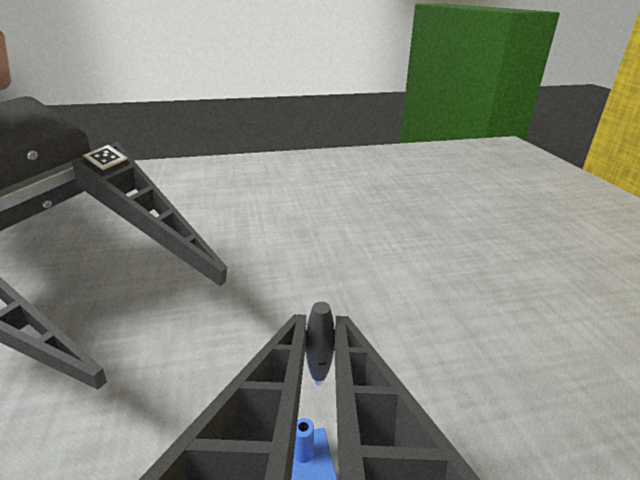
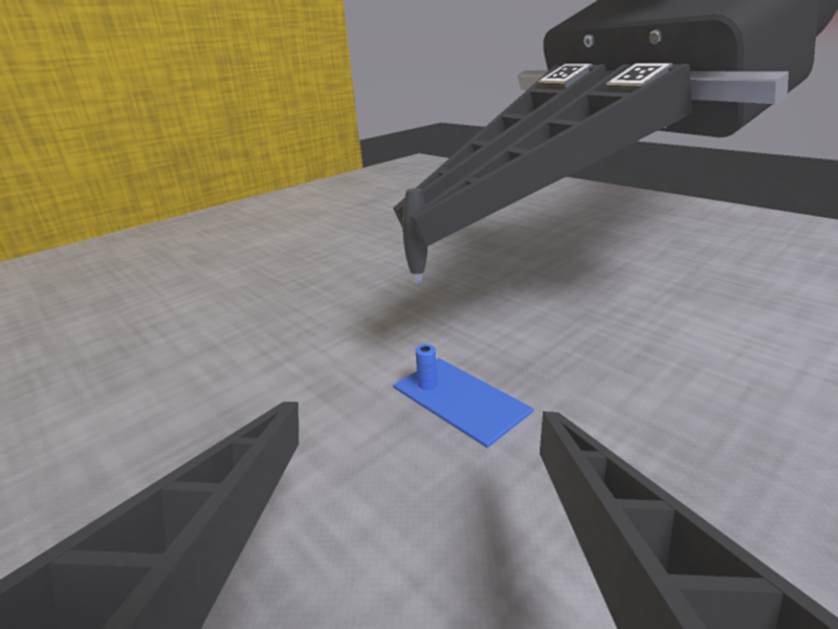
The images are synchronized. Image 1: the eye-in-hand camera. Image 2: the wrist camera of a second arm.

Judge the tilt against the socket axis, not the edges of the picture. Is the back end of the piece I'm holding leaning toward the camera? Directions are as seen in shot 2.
No.
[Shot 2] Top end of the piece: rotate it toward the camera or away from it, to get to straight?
Toward
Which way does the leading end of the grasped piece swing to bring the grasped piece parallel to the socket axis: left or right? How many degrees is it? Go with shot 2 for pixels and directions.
right, 1.5°
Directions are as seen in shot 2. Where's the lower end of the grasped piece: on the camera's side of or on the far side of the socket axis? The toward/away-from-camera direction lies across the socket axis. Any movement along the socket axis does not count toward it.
far side
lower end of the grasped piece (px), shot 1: (318, 383)
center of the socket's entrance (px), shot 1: (303, 426)
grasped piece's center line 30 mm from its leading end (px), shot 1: (320, 323)
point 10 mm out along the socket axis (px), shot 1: (303, 410)
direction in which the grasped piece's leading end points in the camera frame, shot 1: [-0.03, 0.83, 0.55]
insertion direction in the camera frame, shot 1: [-0.01, 0.85, 0.52]
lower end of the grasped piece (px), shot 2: (417, 282)
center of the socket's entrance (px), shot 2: (425, 348)
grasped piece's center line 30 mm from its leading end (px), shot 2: (414, 209)
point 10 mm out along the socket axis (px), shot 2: (423, 328)
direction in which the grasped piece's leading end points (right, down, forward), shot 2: [0.04, 0.89, 0.45]
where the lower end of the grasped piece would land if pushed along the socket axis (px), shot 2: (421, 341)
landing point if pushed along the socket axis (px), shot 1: (318, 430)
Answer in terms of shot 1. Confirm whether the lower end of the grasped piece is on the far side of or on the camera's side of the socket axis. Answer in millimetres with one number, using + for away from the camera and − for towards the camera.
-2.0
